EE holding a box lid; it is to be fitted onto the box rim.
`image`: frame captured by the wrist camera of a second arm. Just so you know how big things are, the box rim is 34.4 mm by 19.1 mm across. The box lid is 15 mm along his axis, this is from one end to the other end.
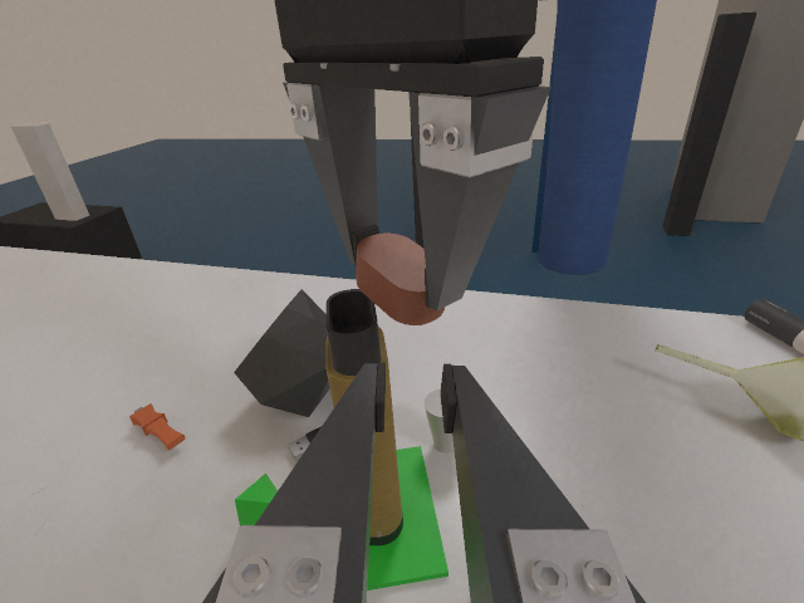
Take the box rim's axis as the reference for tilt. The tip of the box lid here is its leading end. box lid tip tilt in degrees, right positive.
-6

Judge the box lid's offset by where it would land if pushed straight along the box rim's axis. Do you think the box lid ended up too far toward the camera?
Yes

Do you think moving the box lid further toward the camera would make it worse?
Yes

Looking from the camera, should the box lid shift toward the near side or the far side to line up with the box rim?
Far side

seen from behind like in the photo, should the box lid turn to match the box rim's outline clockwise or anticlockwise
clockwise

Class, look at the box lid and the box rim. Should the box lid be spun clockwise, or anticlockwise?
clockwise

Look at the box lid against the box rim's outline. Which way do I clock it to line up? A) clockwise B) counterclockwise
A

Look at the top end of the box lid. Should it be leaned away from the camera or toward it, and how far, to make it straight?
Away from the camera, 9 degrees

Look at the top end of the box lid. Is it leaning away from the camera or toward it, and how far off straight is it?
Toward the camera, 9 degrees

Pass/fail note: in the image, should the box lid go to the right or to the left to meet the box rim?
To the left
